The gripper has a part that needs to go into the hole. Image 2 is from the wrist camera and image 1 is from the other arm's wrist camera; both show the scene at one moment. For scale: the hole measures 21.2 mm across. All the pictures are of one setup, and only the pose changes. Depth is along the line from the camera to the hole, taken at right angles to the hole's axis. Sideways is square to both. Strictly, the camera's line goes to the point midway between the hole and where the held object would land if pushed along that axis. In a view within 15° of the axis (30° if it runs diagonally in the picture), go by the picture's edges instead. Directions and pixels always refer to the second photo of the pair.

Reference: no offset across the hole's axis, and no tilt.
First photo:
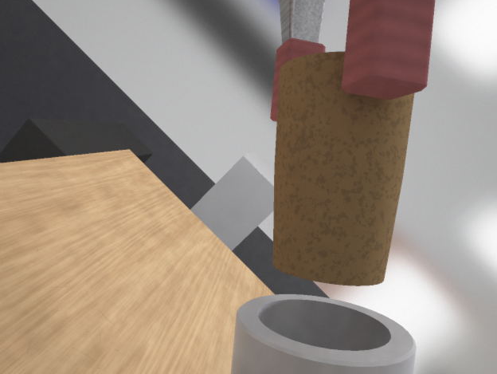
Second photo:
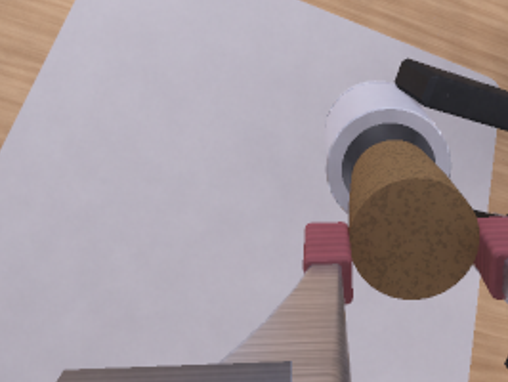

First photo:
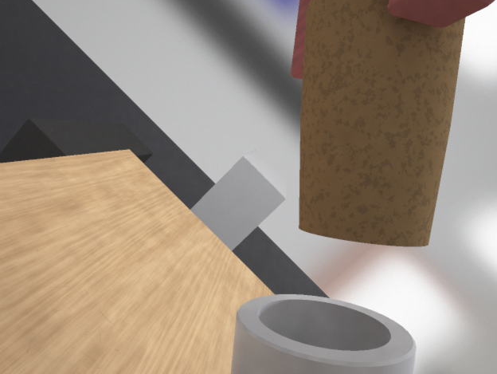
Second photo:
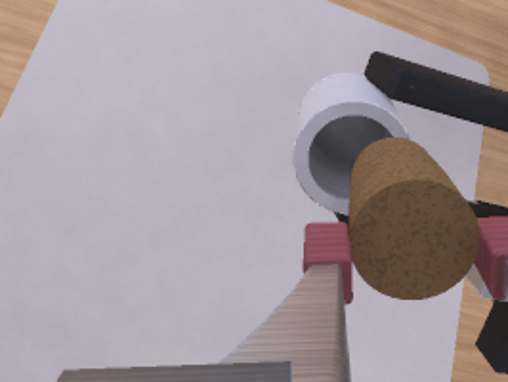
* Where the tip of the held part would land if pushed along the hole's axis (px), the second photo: (386, 155)

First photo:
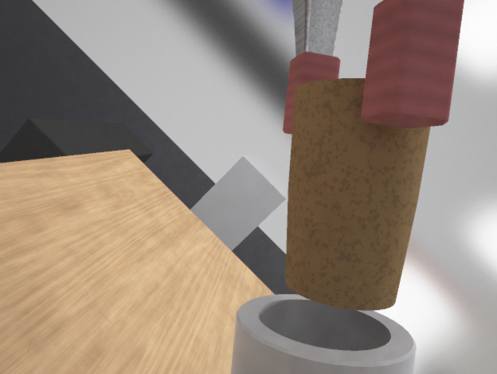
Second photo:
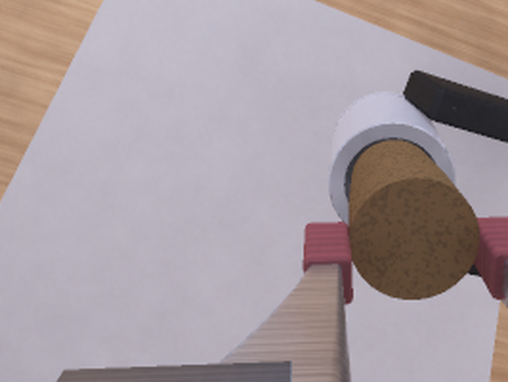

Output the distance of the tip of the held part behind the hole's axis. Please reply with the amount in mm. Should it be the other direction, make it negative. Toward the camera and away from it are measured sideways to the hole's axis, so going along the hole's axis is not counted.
-2.5
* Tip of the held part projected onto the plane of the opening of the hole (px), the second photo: (391, 173)

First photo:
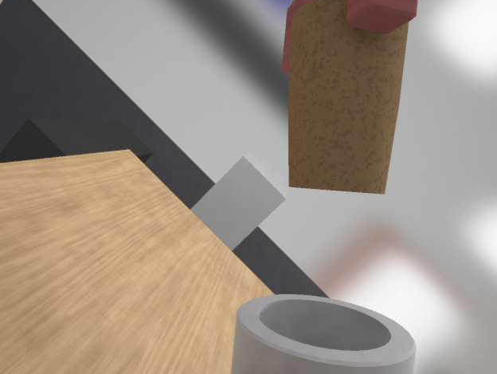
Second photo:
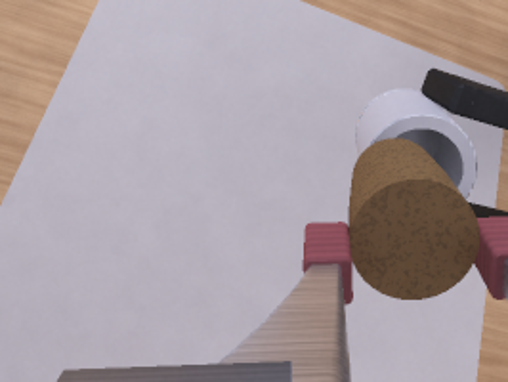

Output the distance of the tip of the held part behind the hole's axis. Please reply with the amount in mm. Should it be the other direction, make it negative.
-8.1
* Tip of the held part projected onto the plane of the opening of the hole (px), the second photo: (384, 151)

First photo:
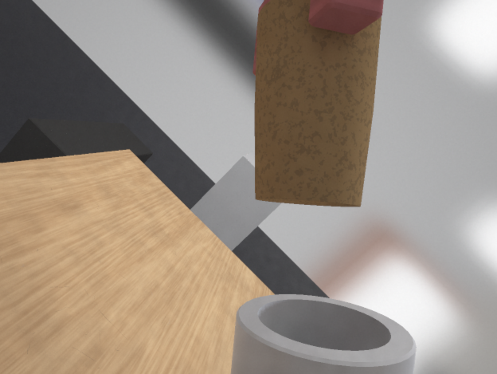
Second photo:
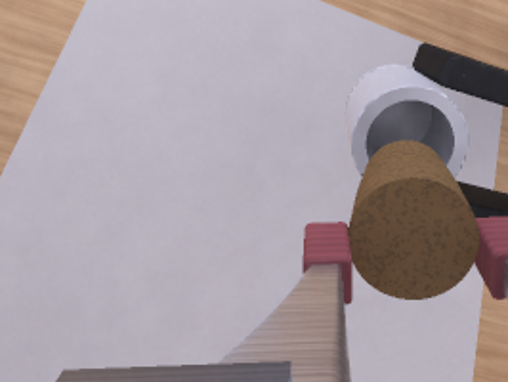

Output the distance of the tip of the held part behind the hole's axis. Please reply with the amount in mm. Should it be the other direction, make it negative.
+1.3
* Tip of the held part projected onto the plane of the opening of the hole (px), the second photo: (395, 156)

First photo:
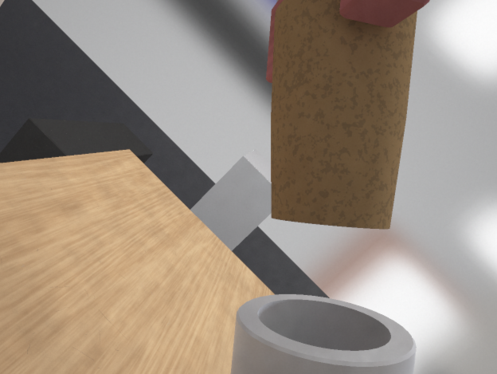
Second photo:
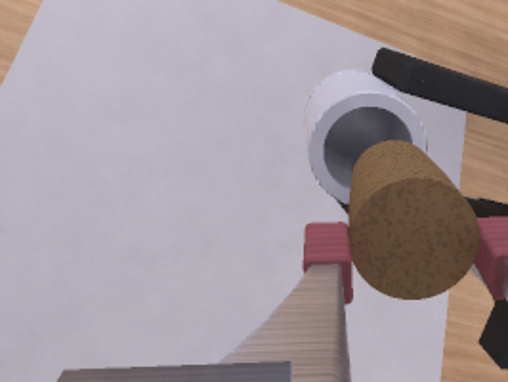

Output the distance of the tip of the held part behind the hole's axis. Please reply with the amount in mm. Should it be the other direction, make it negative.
+3.3
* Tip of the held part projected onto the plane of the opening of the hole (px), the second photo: (381, 159)
